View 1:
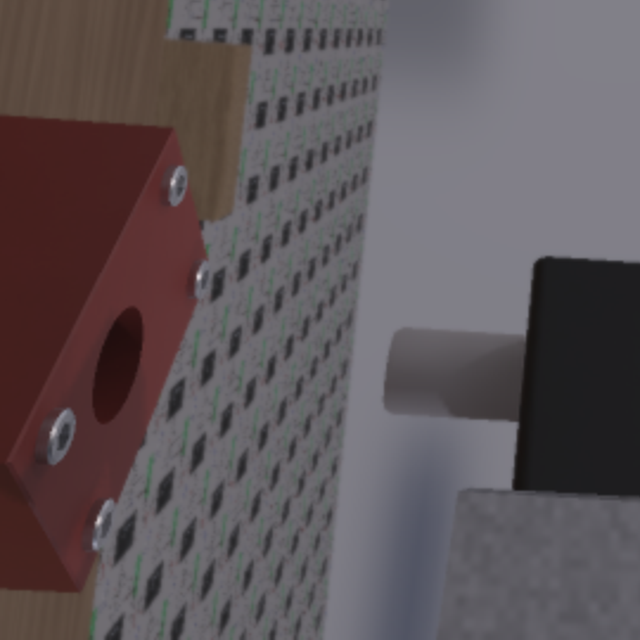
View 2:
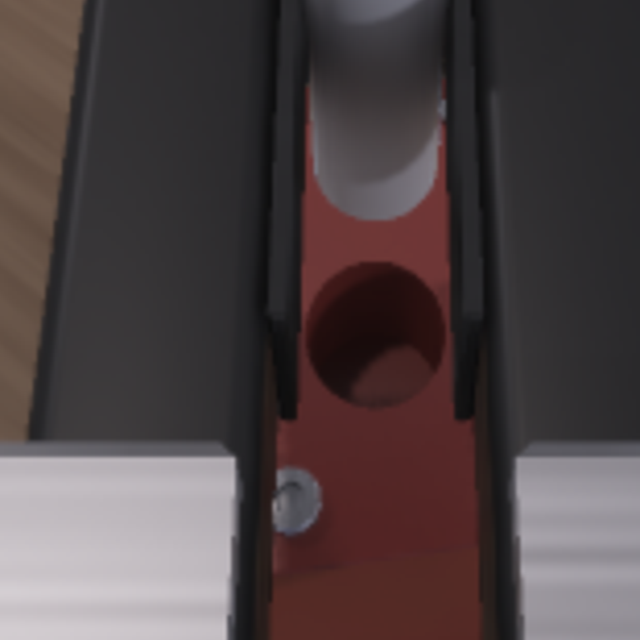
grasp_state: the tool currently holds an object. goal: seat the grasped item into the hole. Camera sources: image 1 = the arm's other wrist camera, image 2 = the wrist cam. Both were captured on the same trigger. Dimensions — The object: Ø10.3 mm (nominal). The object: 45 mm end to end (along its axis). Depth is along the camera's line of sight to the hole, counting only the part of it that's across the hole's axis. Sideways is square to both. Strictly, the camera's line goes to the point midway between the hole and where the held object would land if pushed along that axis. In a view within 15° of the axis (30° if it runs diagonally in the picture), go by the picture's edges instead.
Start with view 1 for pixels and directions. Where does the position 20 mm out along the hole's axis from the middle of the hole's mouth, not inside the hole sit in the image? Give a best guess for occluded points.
(279, 373)

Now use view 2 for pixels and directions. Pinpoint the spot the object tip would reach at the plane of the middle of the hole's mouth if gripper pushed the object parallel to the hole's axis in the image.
(375, 315)

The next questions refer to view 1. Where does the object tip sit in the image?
(390, 369)

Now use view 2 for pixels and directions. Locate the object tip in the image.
(375, 163)

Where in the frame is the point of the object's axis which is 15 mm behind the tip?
(375, 77)

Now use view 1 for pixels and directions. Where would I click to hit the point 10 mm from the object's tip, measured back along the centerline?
(468, 374)

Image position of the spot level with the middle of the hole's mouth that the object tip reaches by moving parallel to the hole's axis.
(124, 353)

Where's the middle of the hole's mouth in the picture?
(119, 363)

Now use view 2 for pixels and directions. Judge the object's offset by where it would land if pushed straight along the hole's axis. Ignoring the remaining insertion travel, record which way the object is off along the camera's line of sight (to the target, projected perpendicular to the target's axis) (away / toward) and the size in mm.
Away, 1.6 mm

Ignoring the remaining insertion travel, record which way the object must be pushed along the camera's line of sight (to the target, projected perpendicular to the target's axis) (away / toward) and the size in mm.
Toward, 1.6 mm

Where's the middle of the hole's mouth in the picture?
(375, 332)

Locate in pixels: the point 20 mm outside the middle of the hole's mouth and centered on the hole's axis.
(375, 249)

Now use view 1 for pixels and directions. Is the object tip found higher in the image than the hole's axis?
Yes

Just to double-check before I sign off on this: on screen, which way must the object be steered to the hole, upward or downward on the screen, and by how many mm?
Downward, 1.3 mm
